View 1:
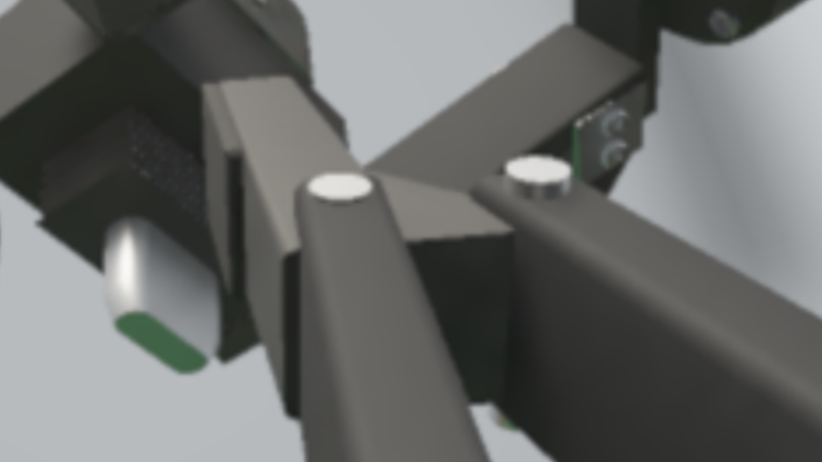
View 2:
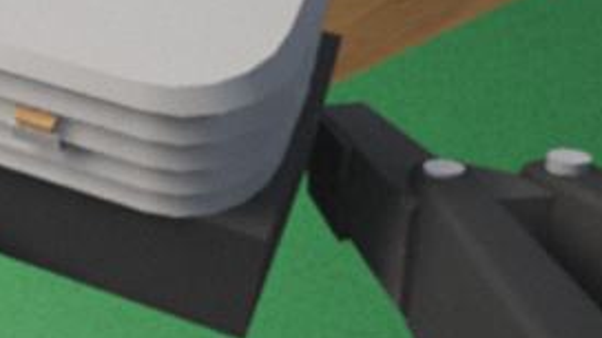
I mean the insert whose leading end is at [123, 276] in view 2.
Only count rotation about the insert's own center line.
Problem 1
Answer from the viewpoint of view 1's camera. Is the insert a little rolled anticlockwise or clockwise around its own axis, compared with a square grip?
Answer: anticlockwise
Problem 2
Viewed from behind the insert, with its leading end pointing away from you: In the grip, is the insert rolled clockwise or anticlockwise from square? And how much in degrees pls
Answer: 27° clockwise
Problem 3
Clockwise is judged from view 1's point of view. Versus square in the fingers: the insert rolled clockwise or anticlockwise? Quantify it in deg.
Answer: 27° anticlockwise
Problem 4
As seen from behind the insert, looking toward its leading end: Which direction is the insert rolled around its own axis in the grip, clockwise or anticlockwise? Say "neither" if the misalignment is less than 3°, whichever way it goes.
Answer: clockwise
